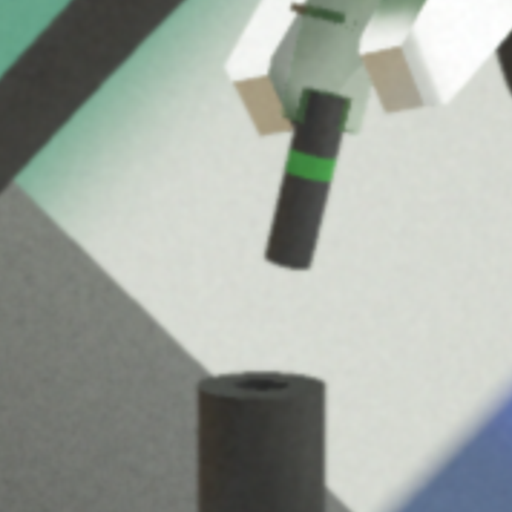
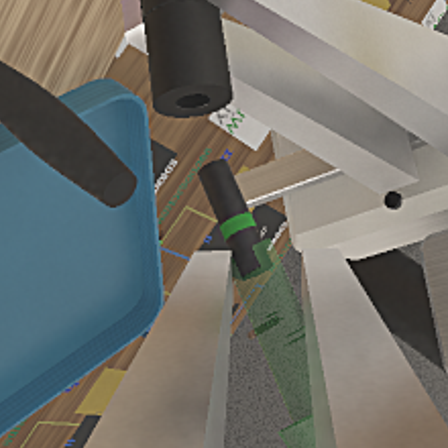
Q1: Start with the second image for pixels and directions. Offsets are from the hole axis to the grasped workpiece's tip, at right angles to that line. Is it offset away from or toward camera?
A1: Toward
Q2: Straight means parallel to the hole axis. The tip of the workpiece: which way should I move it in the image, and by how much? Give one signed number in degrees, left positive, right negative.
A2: -15°
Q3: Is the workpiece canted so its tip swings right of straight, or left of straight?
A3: Left
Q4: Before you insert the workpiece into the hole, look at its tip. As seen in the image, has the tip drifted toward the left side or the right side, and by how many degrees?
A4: The left side, 15 degrees
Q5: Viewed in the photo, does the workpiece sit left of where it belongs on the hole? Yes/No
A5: No
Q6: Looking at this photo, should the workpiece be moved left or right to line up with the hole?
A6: It should be moved left.
